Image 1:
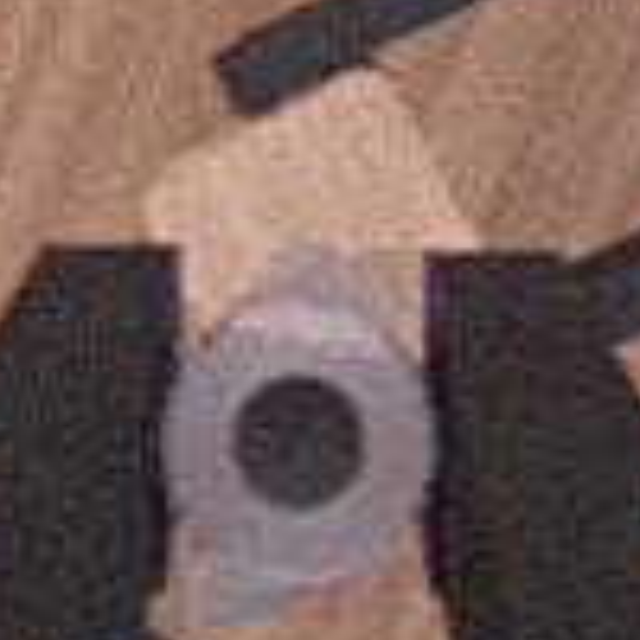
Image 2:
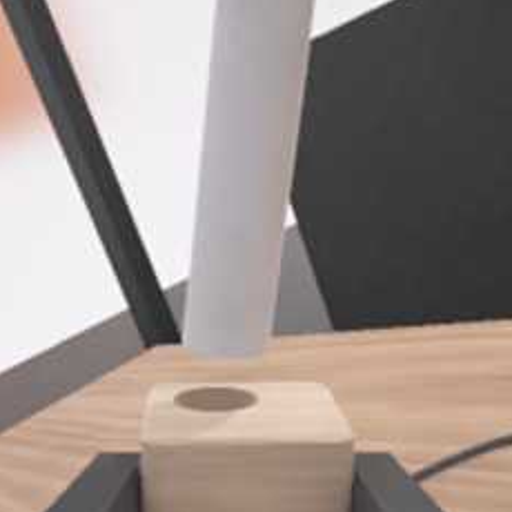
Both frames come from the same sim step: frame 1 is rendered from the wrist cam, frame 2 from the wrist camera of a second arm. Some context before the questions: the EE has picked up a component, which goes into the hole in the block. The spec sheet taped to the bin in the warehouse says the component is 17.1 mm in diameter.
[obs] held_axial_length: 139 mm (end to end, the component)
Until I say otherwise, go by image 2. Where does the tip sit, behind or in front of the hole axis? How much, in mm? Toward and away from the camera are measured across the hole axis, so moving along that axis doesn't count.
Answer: In front, 0.9 mm
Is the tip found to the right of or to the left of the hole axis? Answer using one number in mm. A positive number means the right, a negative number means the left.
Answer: 1.9
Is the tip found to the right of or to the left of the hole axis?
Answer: Right
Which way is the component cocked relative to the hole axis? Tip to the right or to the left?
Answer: Left
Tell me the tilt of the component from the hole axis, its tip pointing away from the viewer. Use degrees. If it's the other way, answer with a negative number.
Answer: 3.2
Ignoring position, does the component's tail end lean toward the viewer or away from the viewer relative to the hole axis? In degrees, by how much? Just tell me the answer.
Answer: Toward, 3.2°
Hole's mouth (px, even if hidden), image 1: (308, 311)
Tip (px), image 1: (307, 310)
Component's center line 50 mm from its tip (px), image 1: (305, 339)
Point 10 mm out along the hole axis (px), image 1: (308, 325)
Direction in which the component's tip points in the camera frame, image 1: [0.00, 0.08, 1.00]
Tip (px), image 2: (225, 346)
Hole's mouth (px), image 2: (215, 398)
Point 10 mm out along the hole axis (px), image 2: (216, 350)
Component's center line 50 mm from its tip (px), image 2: (256, 75)
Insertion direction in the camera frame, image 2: [-0.01, 0.96, 0.27]
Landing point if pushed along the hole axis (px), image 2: (225, 400)
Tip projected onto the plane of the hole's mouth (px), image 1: (308, 295)
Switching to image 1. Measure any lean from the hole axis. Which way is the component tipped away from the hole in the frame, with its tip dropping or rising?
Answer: dropping
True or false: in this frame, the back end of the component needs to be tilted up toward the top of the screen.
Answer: False
